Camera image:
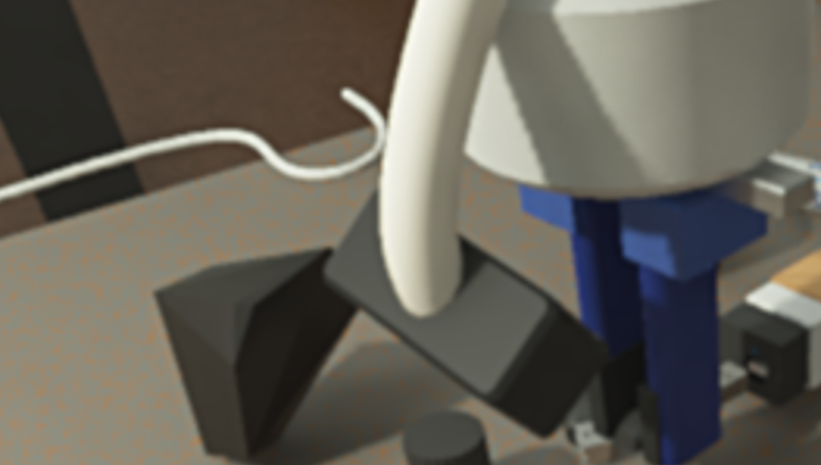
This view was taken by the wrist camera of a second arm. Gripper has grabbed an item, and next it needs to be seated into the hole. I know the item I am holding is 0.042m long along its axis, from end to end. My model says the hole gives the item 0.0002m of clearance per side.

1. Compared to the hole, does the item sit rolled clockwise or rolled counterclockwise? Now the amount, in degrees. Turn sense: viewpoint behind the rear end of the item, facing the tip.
Hard to tell from this view: probably between 24 degrees clockwise and 18 degrees counterclockwise. I'd look again from closer, or from another side.
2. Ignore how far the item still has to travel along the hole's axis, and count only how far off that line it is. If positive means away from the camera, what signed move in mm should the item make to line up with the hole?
+4.2 mm
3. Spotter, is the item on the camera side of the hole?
Yes
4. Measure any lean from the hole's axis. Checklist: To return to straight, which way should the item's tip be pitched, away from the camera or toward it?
The tip should be pitched 4° away from the camera.
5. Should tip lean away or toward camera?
away
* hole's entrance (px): [755, 370]
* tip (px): [738, 377]
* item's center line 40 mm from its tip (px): [632, 436]
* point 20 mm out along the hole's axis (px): [710, 399]
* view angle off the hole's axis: 50 degrees
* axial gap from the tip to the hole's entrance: 1.02 cm
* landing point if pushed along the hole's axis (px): [761, 362]
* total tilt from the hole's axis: 5 degrees
